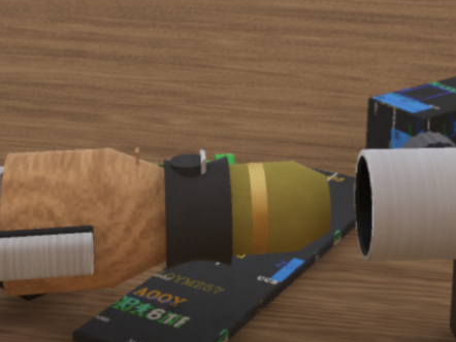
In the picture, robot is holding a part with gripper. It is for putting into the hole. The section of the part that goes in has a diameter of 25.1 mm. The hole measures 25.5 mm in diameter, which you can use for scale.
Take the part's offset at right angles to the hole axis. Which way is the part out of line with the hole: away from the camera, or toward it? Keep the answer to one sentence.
It is out of line away from the camera.
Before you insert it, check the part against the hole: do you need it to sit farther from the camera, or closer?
Closer
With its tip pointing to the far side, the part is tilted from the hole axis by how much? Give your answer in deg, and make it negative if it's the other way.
1
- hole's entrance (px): (363, 205)
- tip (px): (326, 203)
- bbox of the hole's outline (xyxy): [355, 159, 371, 252]
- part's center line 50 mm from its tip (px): (148, 214)
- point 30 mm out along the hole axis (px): (255, 208)
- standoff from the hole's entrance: 9 mm
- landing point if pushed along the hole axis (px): (357, 202)
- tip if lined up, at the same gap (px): (330, 206)
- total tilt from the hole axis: 2°
